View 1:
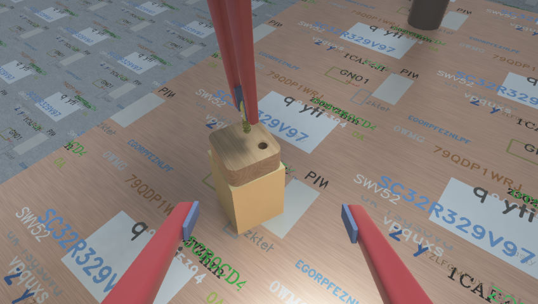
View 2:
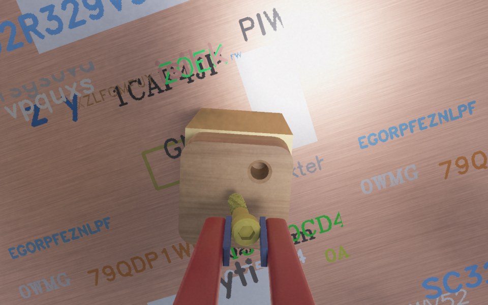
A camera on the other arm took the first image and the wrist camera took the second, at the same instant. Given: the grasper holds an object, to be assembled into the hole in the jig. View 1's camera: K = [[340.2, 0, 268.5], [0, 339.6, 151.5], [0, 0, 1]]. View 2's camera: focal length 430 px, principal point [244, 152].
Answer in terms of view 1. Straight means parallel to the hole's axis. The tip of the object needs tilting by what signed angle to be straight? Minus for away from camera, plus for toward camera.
+7°
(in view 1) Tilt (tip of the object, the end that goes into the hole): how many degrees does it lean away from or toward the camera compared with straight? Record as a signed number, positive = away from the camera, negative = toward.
7°
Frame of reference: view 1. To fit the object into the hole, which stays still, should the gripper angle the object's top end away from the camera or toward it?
Angle the top end 7 degrees away from the camera.
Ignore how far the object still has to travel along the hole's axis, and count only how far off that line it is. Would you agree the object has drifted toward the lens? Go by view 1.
No
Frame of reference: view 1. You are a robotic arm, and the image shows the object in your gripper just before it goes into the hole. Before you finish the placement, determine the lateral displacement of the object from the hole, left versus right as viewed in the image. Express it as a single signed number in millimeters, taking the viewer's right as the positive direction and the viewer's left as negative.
-11.5 mm
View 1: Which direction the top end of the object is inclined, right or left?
It is inclined to the right.
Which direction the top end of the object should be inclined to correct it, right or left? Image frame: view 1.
It should be inclined to the left.
